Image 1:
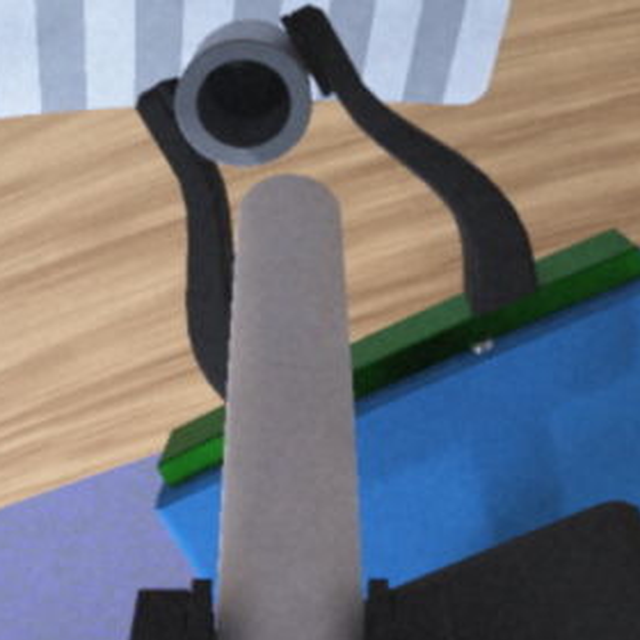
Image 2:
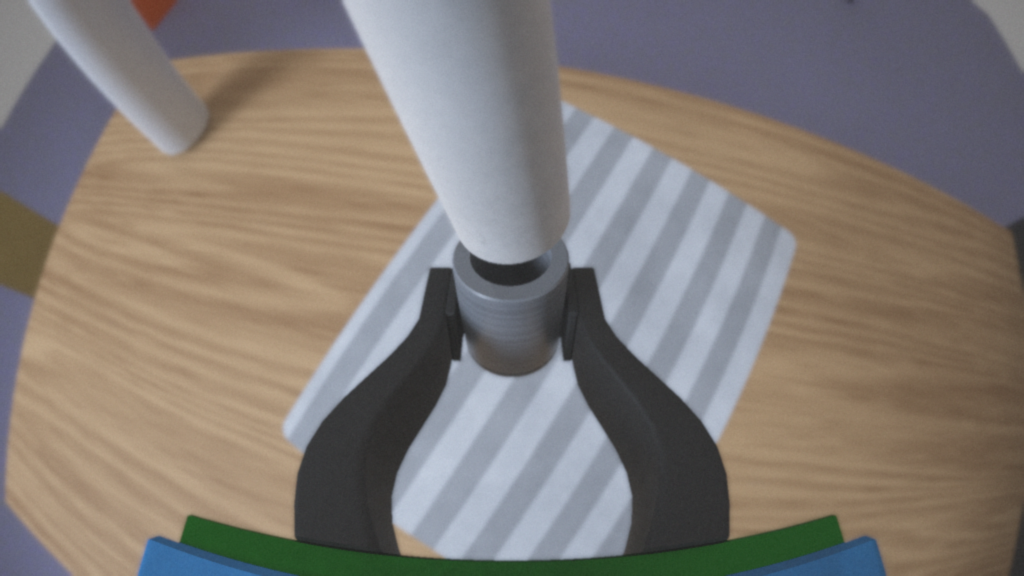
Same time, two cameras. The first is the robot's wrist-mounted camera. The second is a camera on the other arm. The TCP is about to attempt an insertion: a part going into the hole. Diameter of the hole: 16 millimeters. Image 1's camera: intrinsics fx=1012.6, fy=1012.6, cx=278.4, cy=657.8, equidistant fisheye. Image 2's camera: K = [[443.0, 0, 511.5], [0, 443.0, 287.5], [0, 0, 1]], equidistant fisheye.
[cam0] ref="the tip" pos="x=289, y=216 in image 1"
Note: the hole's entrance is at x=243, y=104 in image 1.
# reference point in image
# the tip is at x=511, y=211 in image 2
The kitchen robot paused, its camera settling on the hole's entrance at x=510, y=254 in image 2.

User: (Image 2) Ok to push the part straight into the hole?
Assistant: No. Swing the part's back end 8 degrees right and 15 degrees away from the camera, pivoting on its tip. Shift the part 15.0 mm away from the camera. Then guide it straight in.
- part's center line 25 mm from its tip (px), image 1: x=289, y=322
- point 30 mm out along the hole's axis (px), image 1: x=235, y=145
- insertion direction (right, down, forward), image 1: [0.01, -0.68, 0.73]
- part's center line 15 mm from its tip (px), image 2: x=489, y=133
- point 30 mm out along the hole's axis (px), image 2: x=507, y=116
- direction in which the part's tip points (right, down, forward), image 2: [0.15, 0.41, 0.90]
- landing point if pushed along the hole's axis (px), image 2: x=513, y=317
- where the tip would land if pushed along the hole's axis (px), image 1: x=289, y=175
